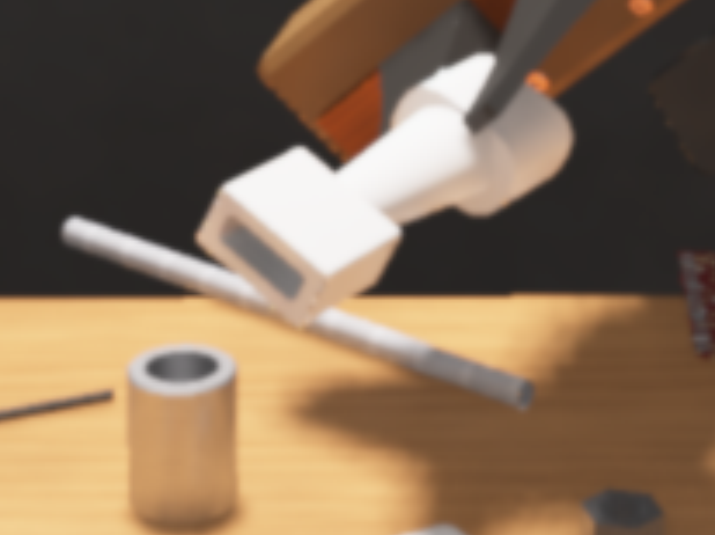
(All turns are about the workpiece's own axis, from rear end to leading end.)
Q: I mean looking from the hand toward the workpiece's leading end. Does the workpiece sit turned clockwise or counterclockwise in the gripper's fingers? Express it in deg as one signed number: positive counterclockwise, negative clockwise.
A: -20

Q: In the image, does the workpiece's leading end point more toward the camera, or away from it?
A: Toward
